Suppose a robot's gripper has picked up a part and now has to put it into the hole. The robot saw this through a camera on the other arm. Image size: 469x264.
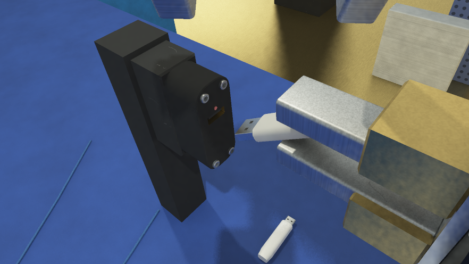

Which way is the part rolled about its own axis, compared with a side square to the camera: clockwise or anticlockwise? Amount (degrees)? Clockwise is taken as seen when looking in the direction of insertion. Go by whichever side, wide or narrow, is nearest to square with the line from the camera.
35° anticlockwise

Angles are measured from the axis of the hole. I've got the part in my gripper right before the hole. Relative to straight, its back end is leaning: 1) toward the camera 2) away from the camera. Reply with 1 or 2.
1

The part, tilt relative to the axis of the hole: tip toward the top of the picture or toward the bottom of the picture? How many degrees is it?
26° down

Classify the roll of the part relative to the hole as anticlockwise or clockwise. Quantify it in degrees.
3° anticlockwise

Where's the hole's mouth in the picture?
[216, 115]

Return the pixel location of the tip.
[242, 130]

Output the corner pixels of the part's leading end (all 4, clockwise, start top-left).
[245, 119], [249, 126], [238, 141], [234, 134]

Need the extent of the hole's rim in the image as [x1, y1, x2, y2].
[207, 105, 224, 125]

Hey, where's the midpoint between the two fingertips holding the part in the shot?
[289, 120]

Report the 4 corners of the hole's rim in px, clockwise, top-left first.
[207, 118], [223, 105], [224, 112], [208, 125]

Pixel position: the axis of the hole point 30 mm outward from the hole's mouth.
[261, 140]

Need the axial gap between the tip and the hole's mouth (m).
0.0181

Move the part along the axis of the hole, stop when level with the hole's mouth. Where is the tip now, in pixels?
[216, 115]
